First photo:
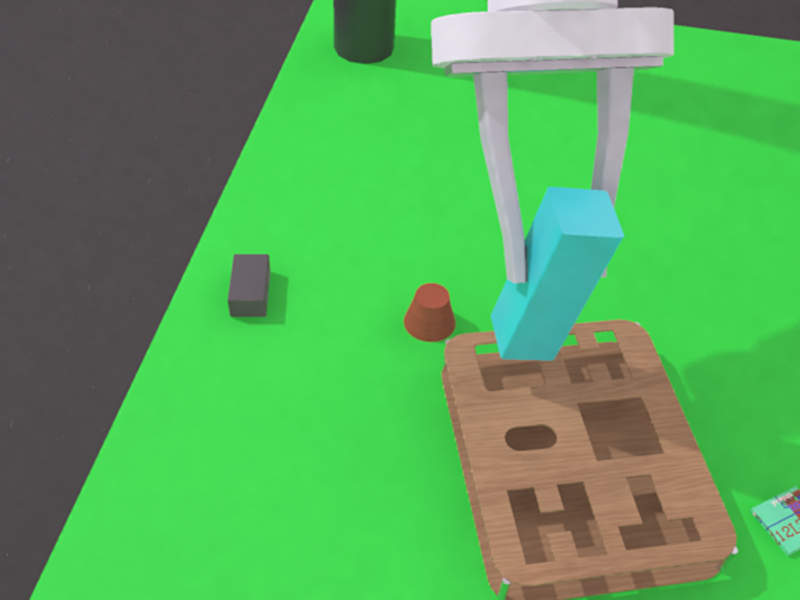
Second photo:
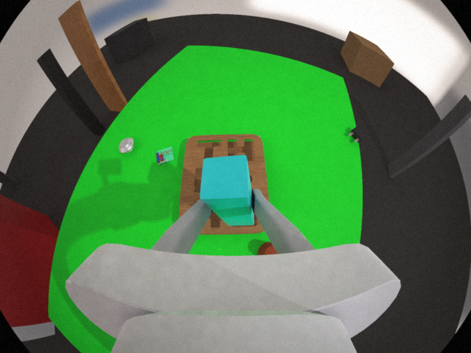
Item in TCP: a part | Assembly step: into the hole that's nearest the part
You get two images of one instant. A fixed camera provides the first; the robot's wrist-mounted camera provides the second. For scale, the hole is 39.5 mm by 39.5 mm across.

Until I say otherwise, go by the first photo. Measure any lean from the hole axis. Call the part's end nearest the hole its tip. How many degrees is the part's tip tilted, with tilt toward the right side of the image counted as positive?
-9°
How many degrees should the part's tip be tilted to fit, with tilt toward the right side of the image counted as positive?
9°
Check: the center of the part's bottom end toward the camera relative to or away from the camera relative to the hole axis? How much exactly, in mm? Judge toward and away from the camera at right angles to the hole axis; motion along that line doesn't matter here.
Away, 5.4 mm
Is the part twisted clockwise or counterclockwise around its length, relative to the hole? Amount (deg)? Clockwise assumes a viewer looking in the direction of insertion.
Clockwise, 1 degree
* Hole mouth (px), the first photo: (509, 364)
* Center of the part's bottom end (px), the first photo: (522, 336)
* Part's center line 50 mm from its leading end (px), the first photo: (547, 287)
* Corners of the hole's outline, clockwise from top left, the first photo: (474, 344), (530, 338), (545, 385), (486, 391)
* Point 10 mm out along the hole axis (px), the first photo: (511, 354)
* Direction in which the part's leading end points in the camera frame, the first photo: [-0.21, 0.63, 0.74]
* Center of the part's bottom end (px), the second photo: (240, 212)
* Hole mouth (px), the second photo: (243, 213)
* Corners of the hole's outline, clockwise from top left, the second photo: (230, 201), (255, 200), (257, 225), (231, 226)
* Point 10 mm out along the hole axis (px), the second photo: (244, 212)
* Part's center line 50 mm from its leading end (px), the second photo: (235, 201)
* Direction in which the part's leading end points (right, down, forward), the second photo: [0.14, 0.45, 0.88]
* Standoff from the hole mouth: 23.7 mm
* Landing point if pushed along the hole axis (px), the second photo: (239, 215)
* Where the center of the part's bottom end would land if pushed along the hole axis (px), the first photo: (517, 359)
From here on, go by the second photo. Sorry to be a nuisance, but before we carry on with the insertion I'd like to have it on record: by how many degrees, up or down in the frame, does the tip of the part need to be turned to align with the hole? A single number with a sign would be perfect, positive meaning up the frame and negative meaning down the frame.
+3°
